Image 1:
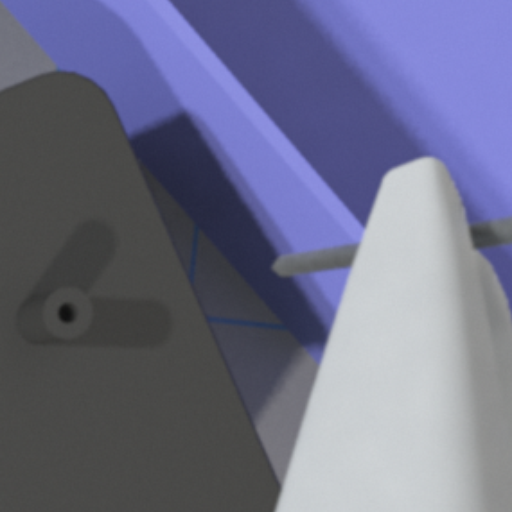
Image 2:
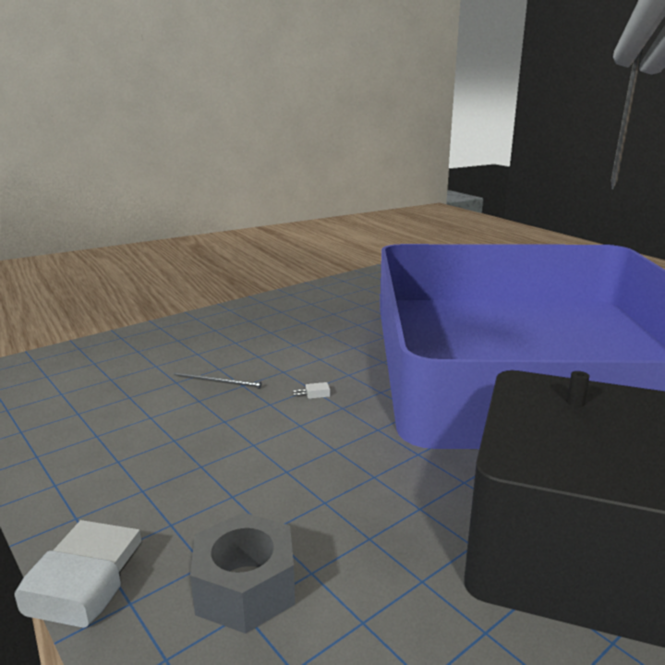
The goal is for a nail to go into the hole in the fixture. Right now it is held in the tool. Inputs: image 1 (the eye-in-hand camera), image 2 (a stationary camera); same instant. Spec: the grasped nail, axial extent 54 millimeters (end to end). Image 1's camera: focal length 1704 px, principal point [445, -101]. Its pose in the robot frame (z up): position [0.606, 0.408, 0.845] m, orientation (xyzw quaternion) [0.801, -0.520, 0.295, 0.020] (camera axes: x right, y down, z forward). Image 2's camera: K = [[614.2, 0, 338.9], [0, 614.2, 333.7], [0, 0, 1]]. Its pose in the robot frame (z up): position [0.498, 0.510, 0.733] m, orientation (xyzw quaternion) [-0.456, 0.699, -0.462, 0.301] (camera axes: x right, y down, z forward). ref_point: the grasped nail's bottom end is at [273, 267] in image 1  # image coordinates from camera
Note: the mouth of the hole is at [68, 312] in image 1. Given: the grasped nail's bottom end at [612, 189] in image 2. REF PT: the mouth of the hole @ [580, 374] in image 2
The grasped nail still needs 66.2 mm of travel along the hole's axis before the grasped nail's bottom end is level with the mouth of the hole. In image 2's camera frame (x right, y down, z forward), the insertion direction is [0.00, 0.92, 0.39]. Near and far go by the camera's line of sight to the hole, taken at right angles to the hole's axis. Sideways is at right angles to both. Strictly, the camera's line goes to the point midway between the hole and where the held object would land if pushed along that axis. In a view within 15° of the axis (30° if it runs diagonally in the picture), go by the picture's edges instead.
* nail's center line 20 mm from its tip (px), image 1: [360, 253]
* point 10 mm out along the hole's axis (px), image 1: [94, 306]
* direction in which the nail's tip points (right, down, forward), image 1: [-0.44, 0.24, 0.86]
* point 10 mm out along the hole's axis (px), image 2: [584, 349]
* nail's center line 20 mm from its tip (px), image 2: [625, 122]
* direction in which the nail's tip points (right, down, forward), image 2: [0.01, 0.89, 0.45]
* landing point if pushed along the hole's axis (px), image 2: [580, 376]
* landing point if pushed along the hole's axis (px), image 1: [53, 319]

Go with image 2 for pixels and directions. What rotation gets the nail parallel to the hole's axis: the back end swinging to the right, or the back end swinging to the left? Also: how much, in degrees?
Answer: left, 1 degree

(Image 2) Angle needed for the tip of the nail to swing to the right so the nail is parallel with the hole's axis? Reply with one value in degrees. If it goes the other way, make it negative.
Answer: 1

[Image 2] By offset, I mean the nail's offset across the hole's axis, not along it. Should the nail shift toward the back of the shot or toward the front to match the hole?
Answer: Toward the back

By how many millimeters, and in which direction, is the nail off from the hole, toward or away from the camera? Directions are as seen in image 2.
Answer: 1.9 mm toward the camera

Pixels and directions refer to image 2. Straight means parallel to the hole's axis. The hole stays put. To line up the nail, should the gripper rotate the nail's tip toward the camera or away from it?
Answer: Rotate the tip 4° toward the camera.

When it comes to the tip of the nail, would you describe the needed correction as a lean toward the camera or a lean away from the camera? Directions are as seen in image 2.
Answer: Toward

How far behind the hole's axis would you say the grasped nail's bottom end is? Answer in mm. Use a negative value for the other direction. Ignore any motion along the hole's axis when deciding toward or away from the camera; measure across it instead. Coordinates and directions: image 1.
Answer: -1.9
